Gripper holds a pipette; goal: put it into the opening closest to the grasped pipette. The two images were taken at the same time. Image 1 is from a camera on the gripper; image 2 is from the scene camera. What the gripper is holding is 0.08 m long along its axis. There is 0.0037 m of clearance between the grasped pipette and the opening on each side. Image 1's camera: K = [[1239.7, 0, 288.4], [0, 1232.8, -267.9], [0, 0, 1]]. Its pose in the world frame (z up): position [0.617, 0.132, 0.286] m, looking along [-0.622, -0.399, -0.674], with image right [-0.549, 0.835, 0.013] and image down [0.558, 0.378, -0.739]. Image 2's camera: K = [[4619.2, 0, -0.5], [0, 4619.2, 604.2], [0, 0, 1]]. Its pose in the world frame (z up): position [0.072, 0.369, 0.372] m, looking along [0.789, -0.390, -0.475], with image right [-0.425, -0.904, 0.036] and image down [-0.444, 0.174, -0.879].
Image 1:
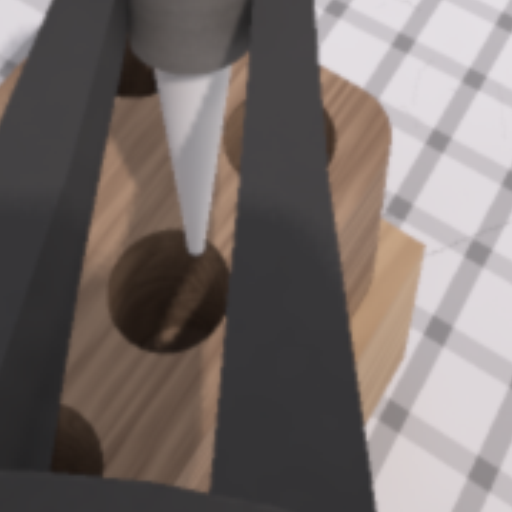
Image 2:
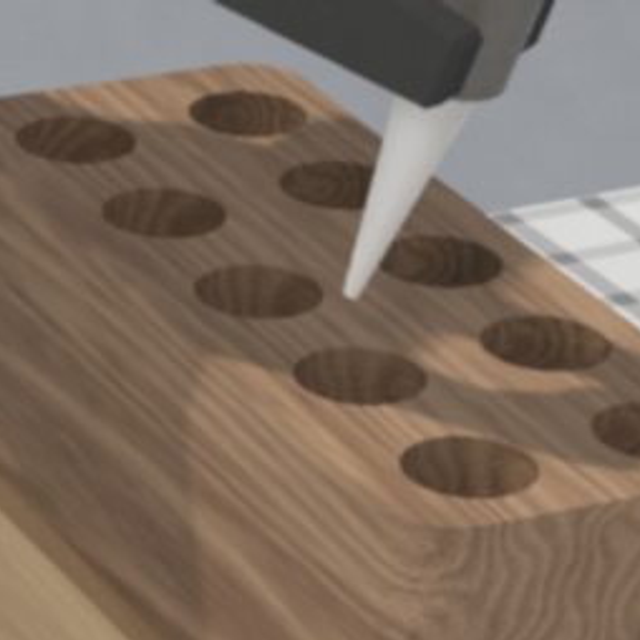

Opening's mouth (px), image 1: (169, 289)
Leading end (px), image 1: (196, 248)
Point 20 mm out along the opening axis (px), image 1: (161, 225)
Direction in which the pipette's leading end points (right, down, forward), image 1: [-0.02, 0.91, 0.42]
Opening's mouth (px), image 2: (360, 376)
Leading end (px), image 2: (350, 293)
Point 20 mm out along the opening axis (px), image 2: (370, 240)
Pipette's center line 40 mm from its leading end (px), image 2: (455, 47)
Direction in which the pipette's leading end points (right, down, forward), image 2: [-0.29, 0.75, 0.59]
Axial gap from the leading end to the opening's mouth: 13.8 mm
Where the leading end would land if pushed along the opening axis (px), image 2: (343, 387)
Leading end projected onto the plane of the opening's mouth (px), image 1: (199, 290)
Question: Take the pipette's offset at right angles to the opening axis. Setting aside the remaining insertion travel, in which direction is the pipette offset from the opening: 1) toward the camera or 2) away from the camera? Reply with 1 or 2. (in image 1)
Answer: 1
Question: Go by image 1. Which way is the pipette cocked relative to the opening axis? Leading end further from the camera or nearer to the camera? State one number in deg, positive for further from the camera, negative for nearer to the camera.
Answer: -17
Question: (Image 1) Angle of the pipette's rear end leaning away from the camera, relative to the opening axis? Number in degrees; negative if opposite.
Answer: 17
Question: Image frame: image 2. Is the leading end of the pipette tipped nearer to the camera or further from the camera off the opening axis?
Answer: Further
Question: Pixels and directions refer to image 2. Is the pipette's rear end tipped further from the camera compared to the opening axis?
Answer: No
